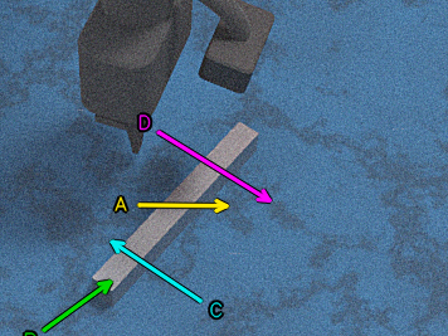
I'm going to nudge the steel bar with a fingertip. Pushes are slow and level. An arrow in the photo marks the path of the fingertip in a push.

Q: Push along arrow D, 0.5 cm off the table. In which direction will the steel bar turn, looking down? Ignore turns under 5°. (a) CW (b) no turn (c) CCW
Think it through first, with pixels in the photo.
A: The push goes from (158, 132) to (269, 200).
In the photo, it goes mostly right.
The center of mass is at (178, 210). Projected to the push's height, it's at (178, 215).
The push's line passes above the center of mass.
Pushing right, above the center of mass, turns it clockwise.
Answer: a
